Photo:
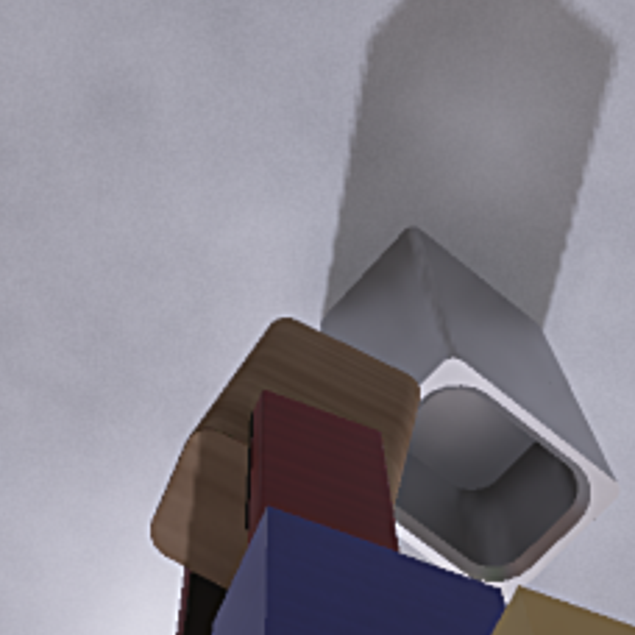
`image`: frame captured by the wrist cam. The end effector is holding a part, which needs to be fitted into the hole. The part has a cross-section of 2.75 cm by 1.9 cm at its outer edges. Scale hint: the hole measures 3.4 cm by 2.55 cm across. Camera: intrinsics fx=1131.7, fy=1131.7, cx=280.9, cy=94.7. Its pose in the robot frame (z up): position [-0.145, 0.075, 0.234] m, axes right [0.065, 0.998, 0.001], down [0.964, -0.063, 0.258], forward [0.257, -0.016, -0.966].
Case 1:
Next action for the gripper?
Tilt the part's rear end 10° right and 11° away from the camera, pivoting on its tip. Turn it 18° clockwise, as seen from its rear end. Move the part 21.7 mm right and 25.7 mm away from the camera. Then push it straight in.
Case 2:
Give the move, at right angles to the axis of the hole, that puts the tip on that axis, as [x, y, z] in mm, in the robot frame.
[22.6, 24.9, 0.0]
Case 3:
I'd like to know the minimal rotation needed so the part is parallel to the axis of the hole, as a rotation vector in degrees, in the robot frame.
[-12, 9, 0]
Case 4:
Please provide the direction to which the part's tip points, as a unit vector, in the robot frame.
[0.16, 0.20, -0.97]
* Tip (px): (328, 395)
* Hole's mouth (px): (476, 486)
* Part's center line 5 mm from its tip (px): (323, 406)
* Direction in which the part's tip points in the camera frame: [0.21, -0.11, 0.97]
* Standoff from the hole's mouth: 5.7 mm
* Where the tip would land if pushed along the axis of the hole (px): (327, 378)
